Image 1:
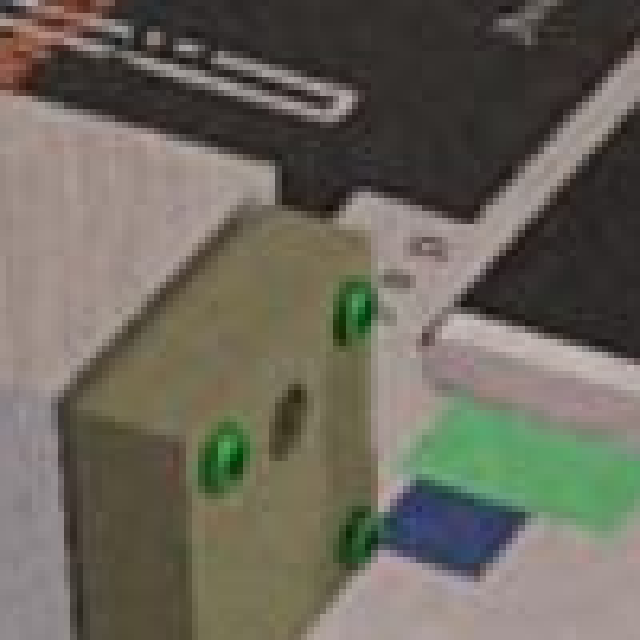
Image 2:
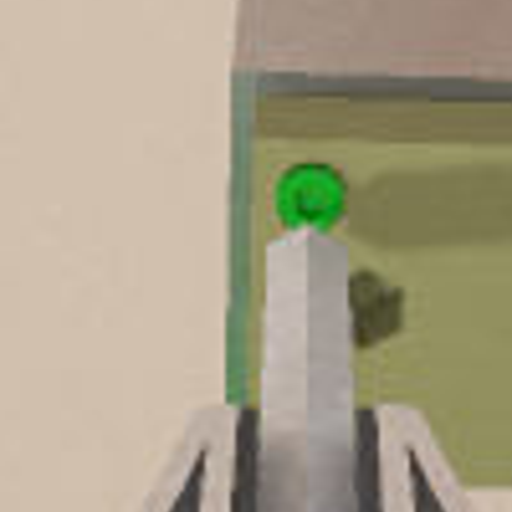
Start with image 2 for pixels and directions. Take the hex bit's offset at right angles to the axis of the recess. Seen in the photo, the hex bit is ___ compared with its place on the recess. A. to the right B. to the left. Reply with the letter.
B
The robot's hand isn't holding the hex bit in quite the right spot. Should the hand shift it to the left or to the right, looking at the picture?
It should shift it to the right.
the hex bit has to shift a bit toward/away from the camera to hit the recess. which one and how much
away, 10.1 mm
